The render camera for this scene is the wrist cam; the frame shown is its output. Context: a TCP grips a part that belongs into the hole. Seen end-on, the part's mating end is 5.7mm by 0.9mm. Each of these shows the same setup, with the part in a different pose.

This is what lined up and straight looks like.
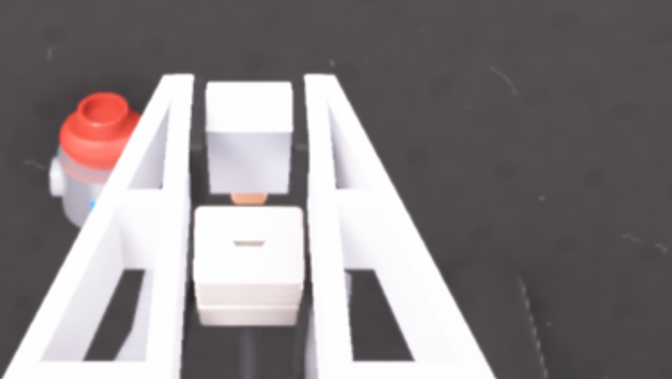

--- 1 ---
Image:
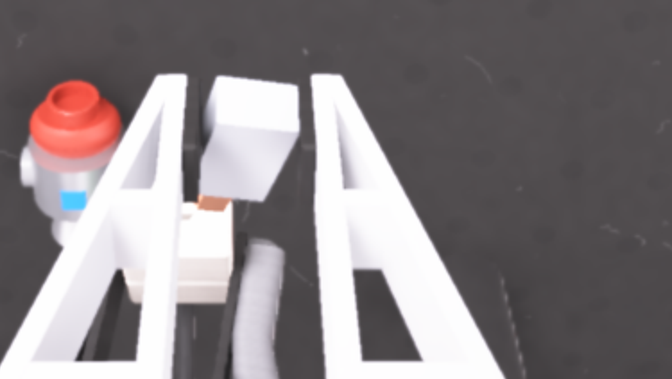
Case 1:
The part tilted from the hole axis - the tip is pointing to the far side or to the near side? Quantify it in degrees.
near side, 2 degrees
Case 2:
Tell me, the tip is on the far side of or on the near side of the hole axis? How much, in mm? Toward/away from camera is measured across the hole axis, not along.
near side, 5 mm
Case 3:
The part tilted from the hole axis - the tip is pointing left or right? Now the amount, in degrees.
left, 14 degrees
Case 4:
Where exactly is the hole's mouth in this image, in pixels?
(175, 216)
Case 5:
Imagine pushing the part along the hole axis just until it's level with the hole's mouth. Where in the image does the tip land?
(211, 237)

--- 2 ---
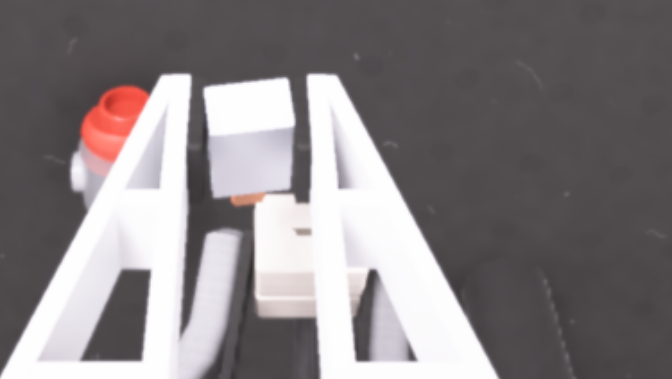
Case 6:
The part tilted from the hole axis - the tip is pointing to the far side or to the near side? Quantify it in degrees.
0 degrees
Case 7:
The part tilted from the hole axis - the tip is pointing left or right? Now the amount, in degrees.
0 degrees
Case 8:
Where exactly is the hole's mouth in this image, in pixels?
(311, 231)
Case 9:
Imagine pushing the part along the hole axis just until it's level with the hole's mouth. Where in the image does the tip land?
(248, 228)

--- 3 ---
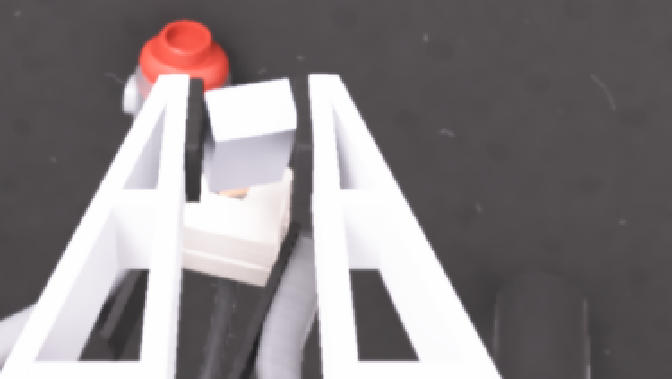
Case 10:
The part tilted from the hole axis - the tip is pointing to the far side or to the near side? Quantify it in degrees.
far side, 1 degree
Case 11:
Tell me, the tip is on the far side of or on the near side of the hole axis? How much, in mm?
near side, 1 mm
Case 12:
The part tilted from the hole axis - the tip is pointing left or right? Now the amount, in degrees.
left, 5 degrees
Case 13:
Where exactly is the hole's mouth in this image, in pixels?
(229, 193)
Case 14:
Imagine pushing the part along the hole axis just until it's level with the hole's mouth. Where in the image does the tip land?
(235, 200)
